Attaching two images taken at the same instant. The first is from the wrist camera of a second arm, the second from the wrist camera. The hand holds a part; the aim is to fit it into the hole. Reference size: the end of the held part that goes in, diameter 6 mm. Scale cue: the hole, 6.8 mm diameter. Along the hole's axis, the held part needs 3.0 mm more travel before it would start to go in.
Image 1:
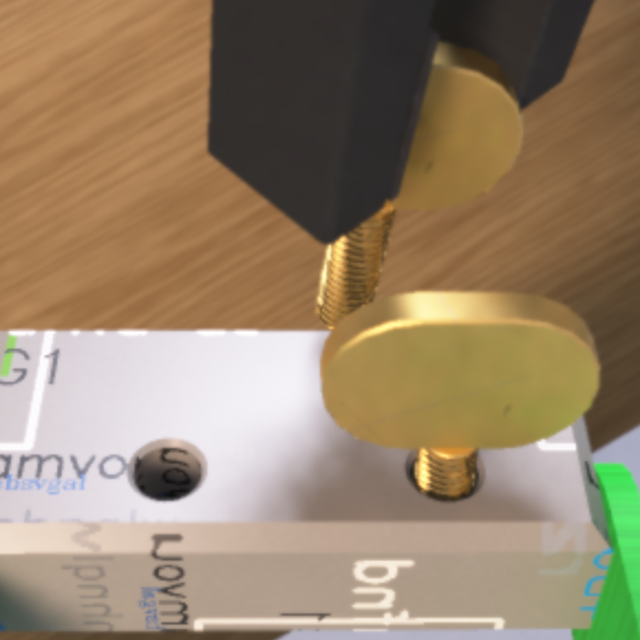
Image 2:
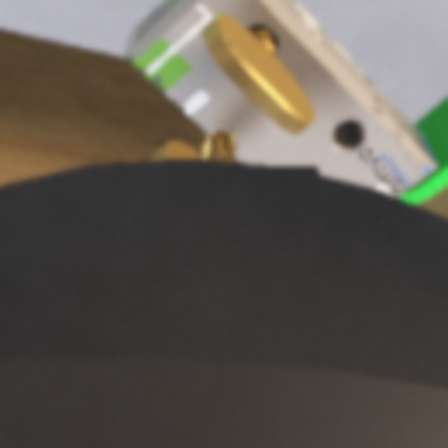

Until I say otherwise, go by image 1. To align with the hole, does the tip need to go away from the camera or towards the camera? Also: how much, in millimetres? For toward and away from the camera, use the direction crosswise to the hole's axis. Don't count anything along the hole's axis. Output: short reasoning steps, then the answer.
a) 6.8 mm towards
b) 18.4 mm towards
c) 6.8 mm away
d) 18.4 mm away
Image 1: tip at (342, 313), hole at (167, 469)
Image 2: tip at (221, 143), hole at (349, 135)
Let g be the gap along the axis, d the offset away from image 1's camera, and s the offset to the right in image 1
s ≈ 18.5 mm
In image 1 it looks 14.6 mm out along the axis: 0.62 g + 0.78 d - 0.09 s = 14.6
In image 2 it looks -24.9 mm across the axis (right is positive): -0.89 d - 0.46 s = -24.9
Solving: g = 3.1 mm, d = 18.4 mm
=> b
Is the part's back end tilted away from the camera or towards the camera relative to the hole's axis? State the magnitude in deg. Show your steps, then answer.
Tip at (342, 313)
10 mm back along its center line: (356, 250)
If it were straight, that would be at (345, 246)
The difference has a component of 4.1 px towards the camera
At about 6.5 px/mm, that's 4.1 / 6.5 = 0.6 mm
Its back end leans asin(0.6 / 10) = 3° that way, so its tip points away from the camera
=> 3° towards
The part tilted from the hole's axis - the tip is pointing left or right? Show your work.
Tip at (342, 313)
10 mm back along its center line: (356, 250)
If it were straight, that would be at (345, 246)
The difference has a component of 11.2 px right
At about 9.6 px/mm, that's 11.2 / 9.6 = 1.2 mm
Its back end leans asin(1.2 / 10) = 7° that way, so its tip points left
=> left
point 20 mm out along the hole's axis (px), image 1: (154, 330)
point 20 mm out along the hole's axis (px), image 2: (364, 188)
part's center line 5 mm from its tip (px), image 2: (219, 153)
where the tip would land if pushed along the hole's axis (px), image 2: (221, 136)
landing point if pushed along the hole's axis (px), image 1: (341, 332)
